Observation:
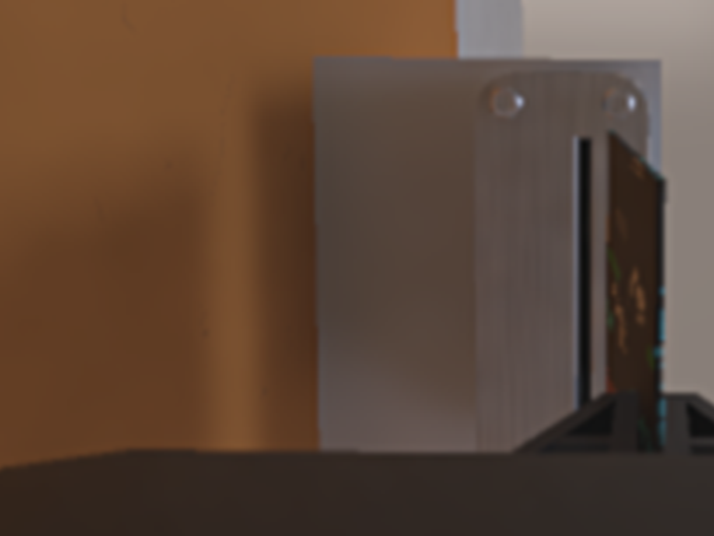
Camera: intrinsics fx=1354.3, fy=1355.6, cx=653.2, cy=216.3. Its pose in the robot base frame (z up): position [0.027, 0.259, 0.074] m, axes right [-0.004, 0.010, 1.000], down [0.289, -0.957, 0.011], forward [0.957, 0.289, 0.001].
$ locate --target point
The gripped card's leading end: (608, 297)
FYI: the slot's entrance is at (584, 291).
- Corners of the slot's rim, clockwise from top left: (577, 138), (592, 138), (590, 441), (576, 441)
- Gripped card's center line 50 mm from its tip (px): (631, 368)
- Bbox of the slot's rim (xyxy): [576, 138, 592, 441]
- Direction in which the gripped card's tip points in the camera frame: [-0.09, -0.12, 0.99]
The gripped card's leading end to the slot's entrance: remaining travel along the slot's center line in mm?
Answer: Unclear when looking along the axis: probably 20 to 45 mm. A side view would help.
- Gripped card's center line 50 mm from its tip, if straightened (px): (595, 366)
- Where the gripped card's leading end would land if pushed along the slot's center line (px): (613, 271)
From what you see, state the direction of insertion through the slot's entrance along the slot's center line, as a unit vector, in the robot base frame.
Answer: [0.92, 0.39, 0.00]
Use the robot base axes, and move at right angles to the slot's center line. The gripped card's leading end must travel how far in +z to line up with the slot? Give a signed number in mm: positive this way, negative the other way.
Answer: -5
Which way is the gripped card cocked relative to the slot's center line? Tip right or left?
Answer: Left
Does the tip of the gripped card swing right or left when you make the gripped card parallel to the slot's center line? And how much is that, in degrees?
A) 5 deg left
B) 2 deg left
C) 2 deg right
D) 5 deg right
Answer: D
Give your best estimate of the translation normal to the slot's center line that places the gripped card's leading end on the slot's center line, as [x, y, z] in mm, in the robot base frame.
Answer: [1.5, -3.5, -5.3]
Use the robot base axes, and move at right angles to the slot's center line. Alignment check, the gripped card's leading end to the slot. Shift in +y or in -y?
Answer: -y
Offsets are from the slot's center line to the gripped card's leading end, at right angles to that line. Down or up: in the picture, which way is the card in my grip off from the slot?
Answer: up
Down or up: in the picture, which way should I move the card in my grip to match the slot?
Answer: down
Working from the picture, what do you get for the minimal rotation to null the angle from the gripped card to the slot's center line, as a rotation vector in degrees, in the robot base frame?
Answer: [2, -5, 0]
